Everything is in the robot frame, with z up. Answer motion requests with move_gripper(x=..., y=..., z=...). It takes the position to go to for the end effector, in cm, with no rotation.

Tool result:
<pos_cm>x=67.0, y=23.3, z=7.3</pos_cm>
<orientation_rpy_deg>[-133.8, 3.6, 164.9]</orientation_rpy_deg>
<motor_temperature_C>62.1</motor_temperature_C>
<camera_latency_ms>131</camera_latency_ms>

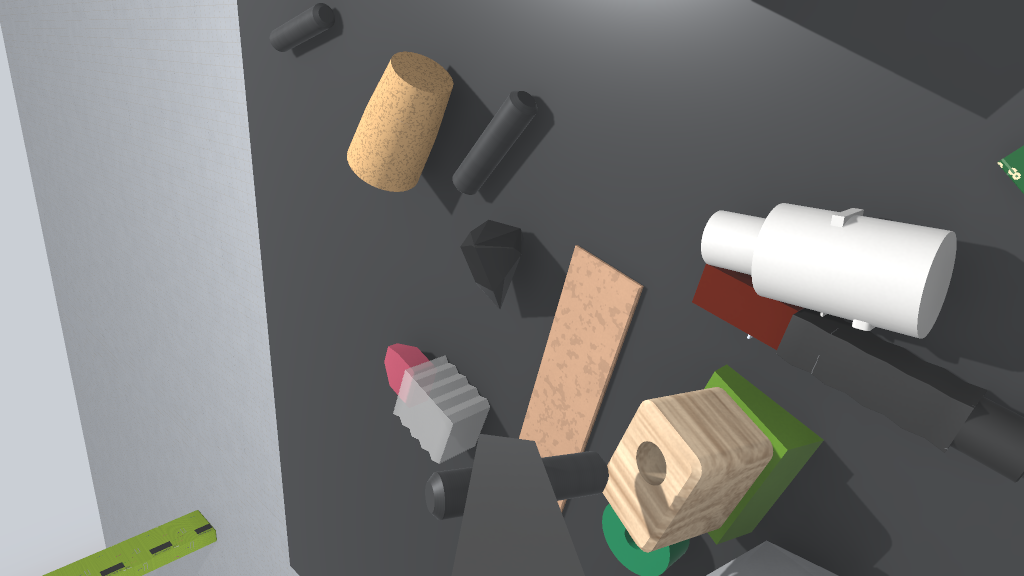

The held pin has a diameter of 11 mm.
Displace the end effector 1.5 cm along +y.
move_gripper(x=67.0, y=24.8, z=7.3)
